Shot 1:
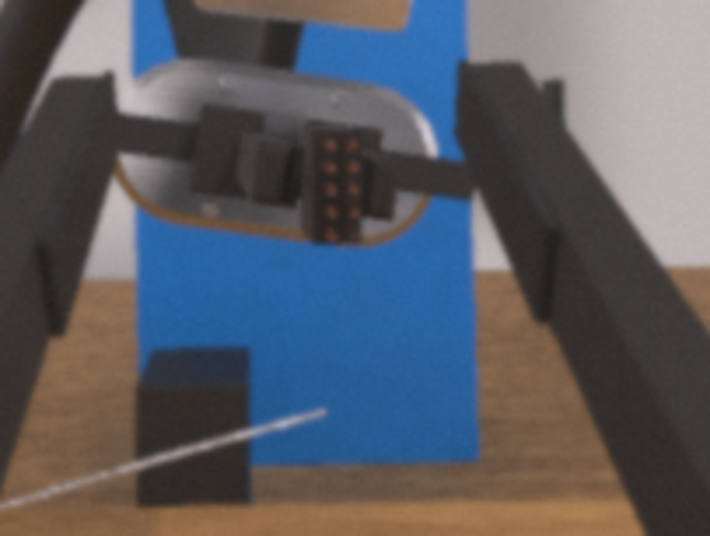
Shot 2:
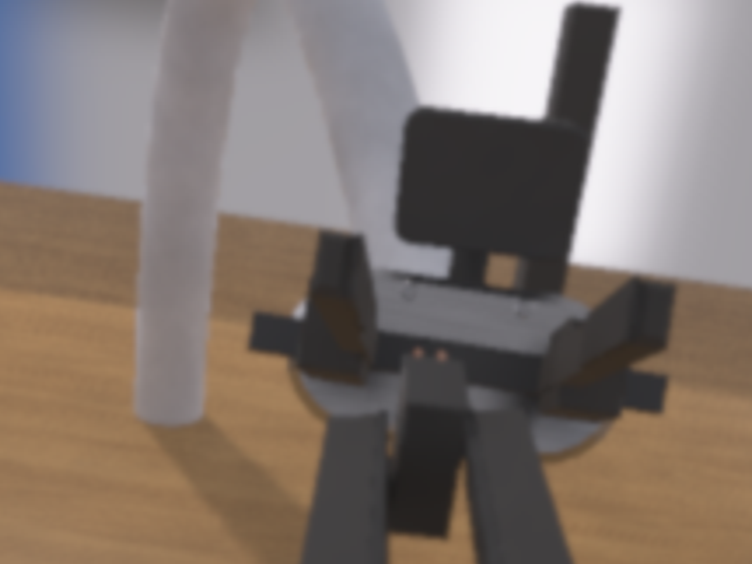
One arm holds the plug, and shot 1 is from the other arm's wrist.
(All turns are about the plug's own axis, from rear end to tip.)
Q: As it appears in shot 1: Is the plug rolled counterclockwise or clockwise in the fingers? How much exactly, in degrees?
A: Counterclockwise, 9°

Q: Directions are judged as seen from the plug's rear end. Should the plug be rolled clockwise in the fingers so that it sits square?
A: No

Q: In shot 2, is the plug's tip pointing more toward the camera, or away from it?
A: Away

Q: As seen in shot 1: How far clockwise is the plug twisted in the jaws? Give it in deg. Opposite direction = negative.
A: -9
